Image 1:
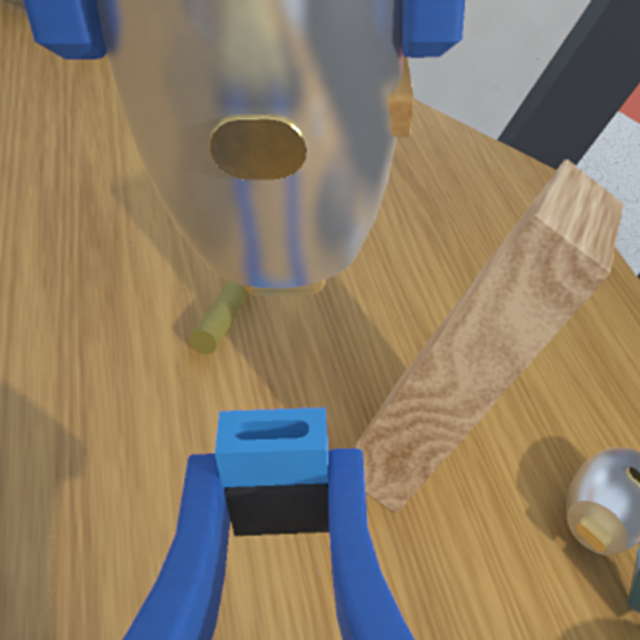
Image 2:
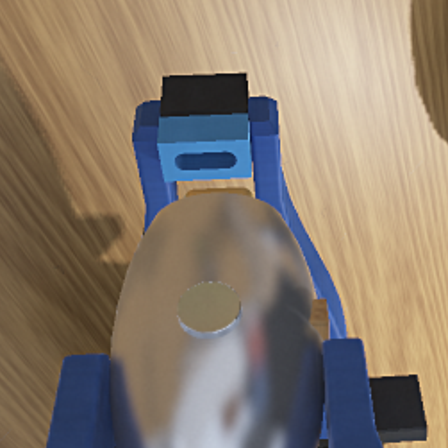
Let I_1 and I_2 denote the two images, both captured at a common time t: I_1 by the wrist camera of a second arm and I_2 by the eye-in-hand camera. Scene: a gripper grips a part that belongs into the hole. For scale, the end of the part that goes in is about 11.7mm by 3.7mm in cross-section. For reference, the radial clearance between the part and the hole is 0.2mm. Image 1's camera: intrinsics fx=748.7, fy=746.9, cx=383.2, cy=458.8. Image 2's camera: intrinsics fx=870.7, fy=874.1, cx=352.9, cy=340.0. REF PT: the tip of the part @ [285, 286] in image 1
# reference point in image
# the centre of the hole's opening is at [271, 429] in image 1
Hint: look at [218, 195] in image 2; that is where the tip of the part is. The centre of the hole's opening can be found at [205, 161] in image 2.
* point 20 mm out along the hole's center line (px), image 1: [257, 330]
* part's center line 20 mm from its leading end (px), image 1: [270, 163]
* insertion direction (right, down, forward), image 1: [-0.02, 0.65, 0.76]
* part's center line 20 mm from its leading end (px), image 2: [218, 289]
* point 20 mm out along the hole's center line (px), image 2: [203, 232]
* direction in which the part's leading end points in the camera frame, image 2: [-0.09, -0.83, 0.55]
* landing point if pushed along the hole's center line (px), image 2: [219, 121]
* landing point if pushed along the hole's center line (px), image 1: [295, 389]

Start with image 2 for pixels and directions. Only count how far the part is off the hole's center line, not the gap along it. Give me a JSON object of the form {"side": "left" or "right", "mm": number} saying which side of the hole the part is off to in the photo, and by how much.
{"side": "right", "mm": 2.4}

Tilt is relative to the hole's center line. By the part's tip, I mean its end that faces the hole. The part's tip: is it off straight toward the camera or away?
Toward, by 6°.

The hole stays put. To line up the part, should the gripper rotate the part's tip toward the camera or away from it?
Rotate the tip 6° away from the camera.

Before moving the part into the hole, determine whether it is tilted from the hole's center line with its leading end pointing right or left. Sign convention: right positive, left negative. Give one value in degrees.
-1

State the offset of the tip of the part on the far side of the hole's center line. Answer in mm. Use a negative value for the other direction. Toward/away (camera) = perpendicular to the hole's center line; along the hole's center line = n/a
-9.4

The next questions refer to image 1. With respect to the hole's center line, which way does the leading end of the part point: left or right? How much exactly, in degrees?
1 deg right
